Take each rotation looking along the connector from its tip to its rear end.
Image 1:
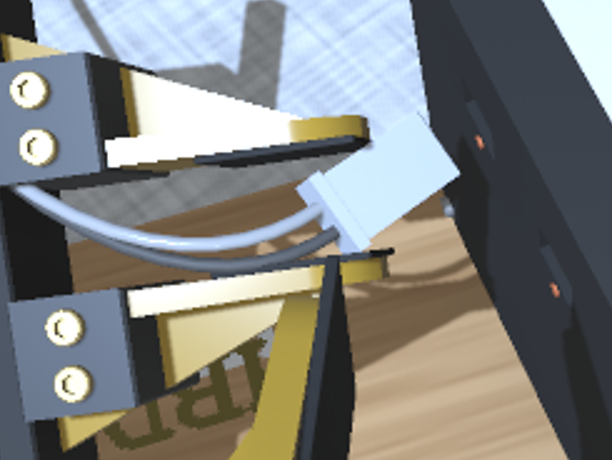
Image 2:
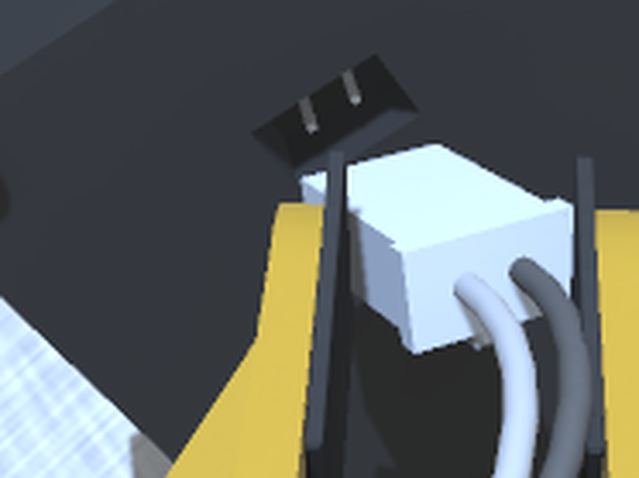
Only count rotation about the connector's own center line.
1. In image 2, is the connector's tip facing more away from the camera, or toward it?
Away
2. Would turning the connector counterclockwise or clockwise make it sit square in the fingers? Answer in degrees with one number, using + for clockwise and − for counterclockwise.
-8.2
